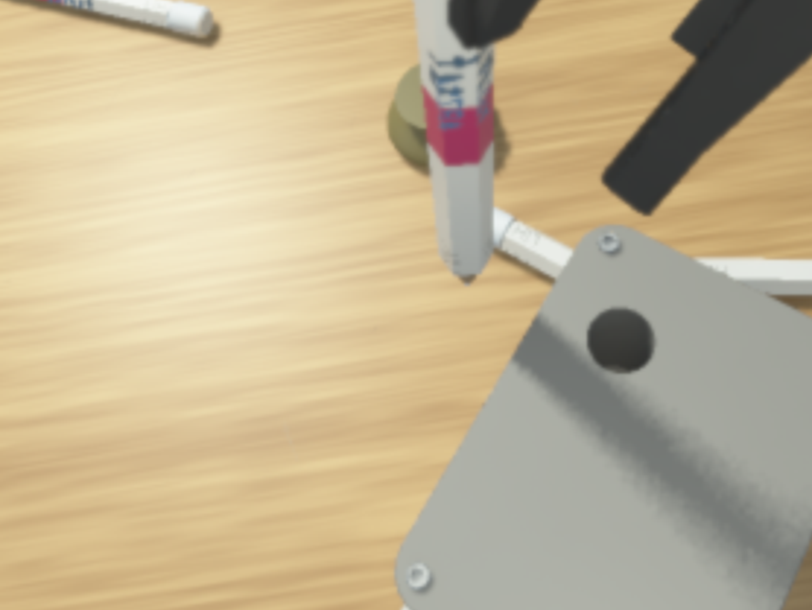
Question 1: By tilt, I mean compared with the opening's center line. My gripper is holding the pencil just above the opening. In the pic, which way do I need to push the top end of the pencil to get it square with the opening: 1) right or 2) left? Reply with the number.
2
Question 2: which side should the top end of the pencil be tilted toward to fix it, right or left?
left
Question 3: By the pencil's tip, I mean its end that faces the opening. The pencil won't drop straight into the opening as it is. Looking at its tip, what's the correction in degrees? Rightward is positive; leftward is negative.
+3°
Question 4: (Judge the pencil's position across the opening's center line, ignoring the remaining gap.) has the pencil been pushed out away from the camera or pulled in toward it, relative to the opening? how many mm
pushed out away from the camera, 12 mm
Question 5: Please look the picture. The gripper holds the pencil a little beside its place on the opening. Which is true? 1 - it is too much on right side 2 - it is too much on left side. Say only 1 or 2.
2
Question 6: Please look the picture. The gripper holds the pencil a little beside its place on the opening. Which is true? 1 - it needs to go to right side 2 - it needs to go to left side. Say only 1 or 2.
1
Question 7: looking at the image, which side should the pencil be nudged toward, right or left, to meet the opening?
right
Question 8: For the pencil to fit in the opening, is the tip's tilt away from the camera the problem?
No
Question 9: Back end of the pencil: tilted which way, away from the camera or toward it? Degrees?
Away from the camera, 2°
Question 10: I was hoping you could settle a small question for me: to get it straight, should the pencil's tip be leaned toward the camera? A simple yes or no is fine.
No
